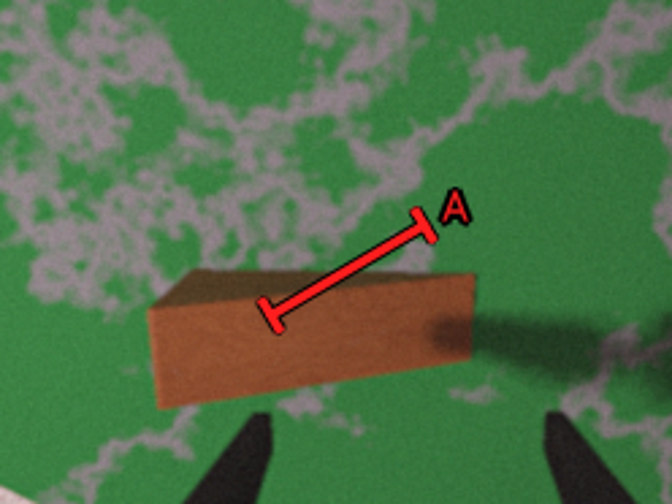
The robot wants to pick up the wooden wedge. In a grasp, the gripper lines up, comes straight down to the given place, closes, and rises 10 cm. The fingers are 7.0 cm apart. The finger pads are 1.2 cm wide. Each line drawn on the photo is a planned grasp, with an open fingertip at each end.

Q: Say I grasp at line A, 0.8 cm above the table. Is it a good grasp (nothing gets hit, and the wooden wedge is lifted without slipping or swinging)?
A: No
